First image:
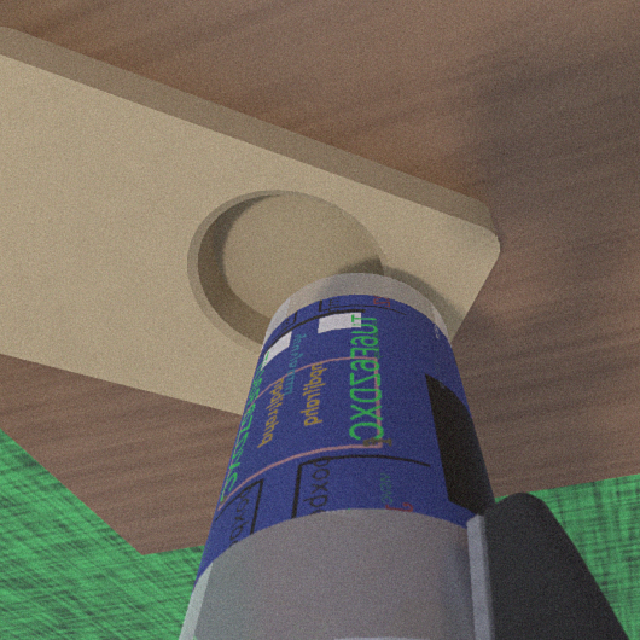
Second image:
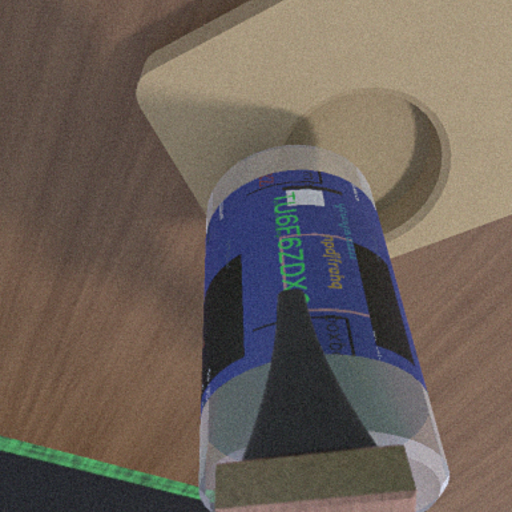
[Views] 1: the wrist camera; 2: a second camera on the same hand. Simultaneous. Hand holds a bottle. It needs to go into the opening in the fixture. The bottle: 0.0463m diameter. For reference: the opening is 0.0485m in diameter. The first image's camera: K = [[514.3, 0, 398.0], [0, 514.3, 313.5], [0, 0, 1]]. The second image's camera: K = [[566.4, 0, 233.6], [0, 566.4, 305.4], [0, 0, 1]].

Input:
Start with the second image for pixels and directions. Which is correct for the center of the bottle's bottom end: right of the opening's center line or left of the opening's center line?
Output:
Left
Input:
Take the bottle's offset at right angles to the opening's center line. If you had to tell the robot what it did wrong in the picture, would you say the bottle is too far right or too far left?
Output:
I'd say it's too far left.
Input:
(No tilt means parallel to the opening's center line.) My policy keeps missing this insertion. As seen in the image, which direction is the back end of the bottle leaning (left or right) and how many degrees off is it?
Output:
Left, 2 degrees
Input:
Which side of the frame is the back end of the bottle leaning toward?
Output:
Left
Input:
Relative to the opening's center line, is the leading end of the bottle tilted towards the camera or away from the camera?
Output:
Towards
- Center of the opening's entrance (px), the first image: (290, 286)
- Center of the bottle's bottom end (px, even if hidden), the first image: (358, 351)
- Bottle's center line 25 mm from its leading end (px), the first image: (358, 418)
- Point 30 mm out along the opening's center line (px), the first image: (264, 363)
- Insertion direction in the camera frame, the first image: [0.02, -0.59, 0.81]
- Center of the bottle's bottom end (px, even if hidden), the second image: (288, 212)
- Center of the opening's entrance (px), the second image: (358, 177)
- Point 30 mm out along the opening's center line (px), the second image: (378, 235)
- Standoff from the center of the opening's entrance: 11.4 mm
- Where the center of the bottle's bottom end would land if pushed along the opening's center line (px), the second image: (285, 191)
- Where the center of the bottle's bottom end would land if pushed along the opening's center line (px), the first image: (361, 324)
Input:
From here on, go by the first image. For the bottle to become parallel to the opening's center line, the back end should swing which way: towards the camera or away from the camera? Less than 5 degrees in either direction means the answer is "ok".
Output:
Away
